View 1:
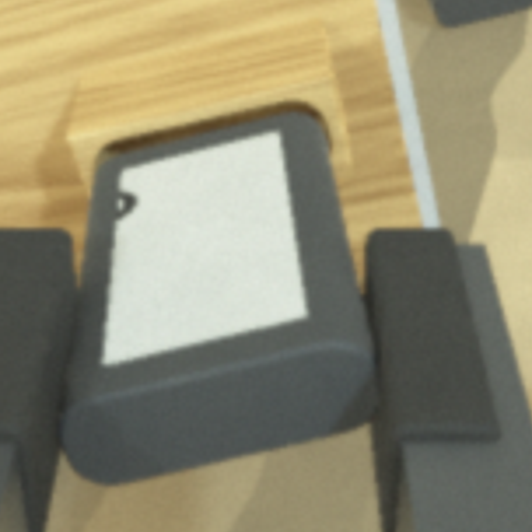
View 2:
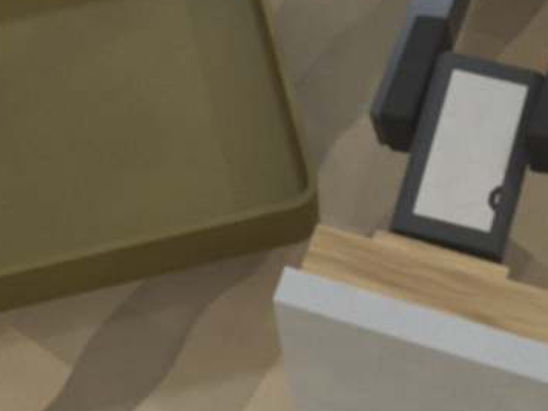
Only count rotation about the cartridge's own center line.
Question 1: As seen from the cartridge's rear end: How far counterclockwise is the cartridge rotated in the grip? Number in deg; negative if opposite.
14
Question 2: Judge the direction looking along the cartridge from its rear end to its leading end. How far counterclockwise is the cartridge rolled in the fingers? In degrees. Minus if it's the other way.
14
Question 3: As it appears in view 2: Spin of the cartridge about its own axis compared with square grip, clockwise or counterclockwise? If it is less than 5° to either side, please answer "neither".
clockwise
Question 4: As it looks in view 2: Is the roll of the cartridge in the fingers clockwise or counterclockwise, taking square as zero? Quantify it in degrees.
clockwise, 14°
